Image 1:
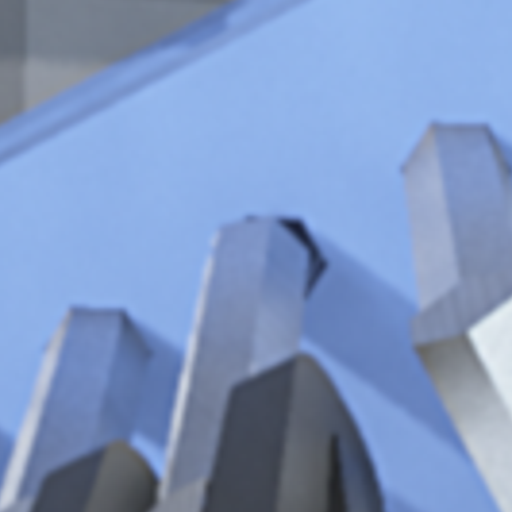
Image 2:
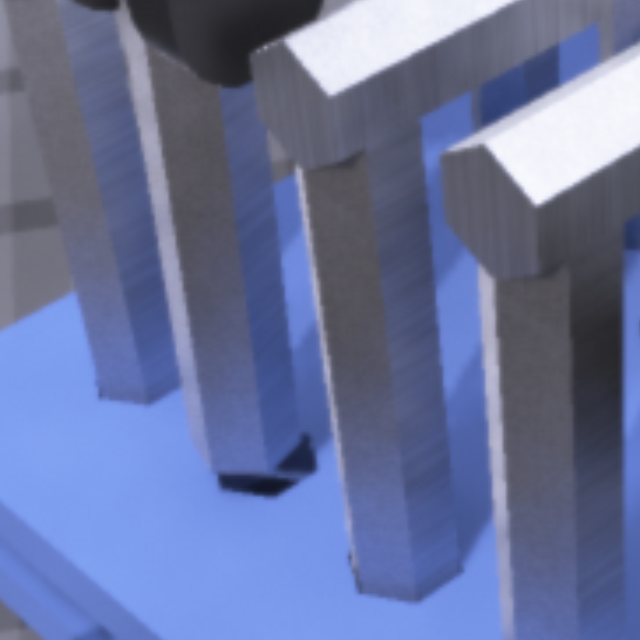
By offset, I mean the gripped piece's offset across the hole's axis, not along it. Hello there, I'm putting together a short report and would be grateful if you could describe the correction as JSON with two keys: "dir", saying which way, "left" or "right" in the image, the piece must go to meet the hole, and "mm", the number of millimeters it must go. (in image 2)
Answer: {"dir": "right", "mm": 1.3}
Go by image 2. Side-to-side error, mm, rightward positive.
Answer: -1.3 mm
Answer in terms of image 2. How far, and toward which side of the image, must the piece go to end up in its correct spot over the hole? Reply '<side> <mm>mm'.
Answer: right 1.3mm
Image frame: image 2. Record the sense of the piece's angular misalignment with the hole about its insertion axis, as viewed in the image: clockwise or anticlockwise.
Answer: anticlockwise
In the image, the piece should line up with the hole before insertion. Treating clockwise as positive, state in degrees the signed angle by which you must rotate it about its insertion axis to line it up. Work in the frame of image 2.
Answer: +15°
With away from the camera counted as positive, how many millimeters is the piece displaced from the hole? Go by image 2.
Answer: -1.4 mm
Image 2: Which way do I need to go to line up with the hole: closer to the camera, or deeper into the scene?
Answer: Deeper into the scene.
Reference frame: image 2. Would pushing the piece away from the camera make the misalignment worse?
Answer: No
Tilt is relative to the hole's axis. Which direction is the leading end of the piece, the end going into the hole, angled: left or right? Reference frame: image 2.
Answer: left
